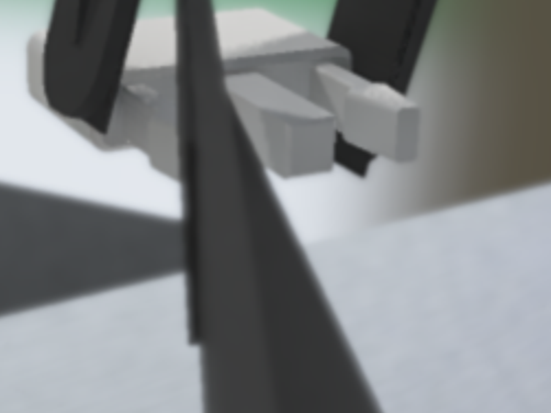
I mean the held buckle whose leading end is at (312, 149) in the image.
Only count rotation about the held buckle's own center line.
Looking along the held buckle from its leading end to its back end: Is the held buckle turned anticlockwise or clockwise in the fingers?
Anticlockwise
